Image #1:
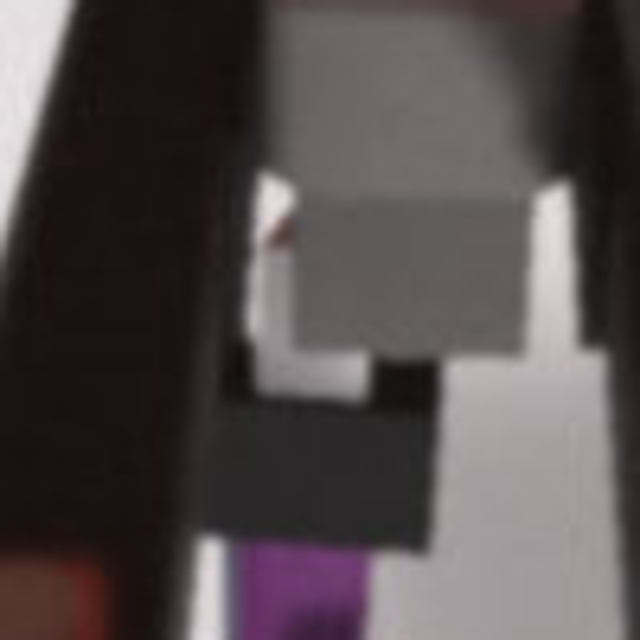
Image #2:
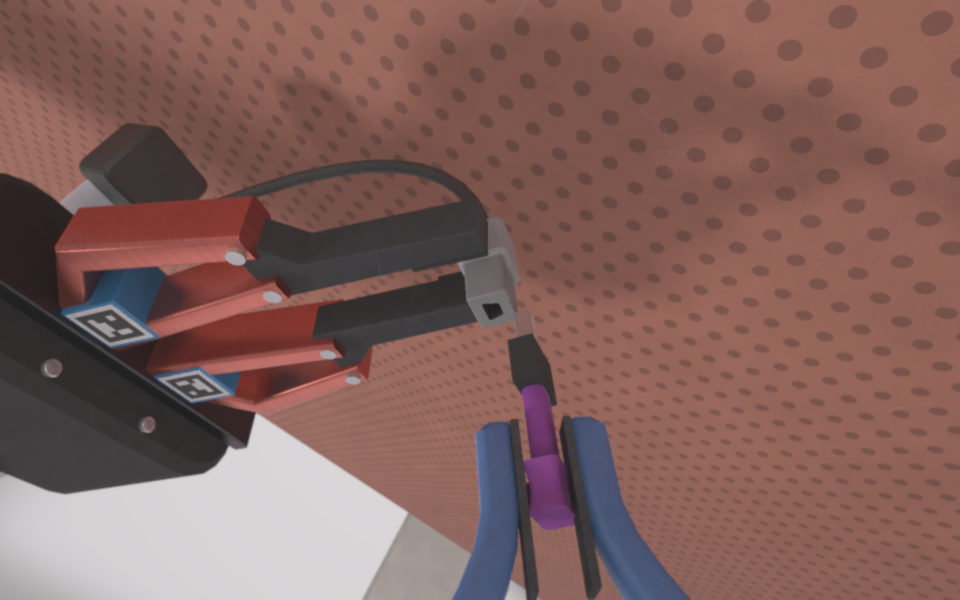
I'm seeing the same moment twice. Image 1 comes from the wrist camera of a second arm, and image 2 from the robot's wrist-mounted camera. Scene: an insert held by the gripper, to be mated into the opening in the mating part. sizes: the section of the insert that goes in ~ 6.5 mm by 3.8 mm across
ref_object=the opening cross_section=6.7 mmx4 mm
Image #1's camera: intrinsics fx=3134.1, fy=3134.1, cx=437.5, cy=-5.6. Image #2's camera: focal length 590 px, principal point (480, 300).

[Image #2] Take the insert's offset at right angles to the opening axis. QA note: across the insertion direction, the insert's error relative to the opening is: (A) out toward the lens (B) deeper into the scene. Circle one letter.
B
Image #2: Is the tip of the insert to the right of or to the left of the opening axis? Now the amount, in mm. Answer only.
Right, 7 mm
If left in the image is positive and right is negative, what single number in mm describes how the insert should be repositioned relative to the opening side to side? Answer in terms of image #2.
+7 mm
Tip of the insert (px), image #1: (319, 230)
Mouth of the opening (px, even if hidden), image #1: (409, 302)
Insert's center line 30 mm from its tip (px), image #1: (303, 617)
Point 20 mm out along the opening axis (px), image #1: (400, 571)
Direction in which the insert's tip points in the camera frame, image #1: [0.05, -0.82, -0.56]
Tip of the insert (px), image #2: (524, 316)
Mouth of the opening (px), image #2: (493, 310)
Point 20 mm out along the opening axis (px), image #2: (501, 382)
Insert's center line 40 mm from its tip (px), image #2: (548, 476)
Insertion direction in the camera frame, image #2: [-0.07, -0.77, 0.64]
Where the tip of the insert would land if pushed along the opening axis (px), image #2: (523, 316)
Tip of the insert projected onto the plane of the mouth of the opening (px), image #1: (319, 226)
